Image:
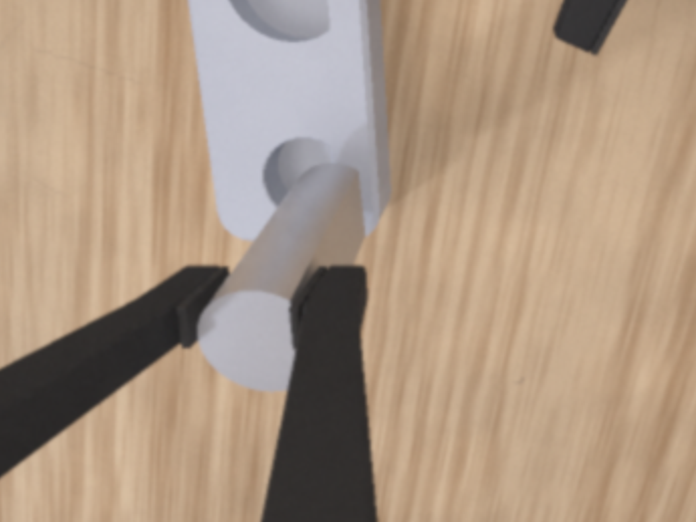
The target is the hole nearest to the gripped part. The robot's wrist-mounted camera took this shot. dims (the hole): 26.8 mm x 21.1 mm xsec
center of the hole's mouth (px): (307, 180)
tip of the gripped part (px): (336, 203)
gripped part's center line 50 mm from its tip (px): (277, 312)
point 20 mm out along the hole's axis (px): (284, 203)
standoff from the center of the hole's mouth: 9.1 mm
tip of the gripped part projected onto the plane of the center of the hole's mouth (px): (344, 193)
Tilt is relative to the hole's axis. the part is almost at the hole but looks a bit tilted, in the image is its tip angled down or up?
its tip is angled up.
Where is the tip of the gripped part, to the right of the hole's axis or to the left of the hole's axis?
right
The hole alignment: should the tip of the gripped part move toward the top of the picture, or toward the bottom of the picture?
up
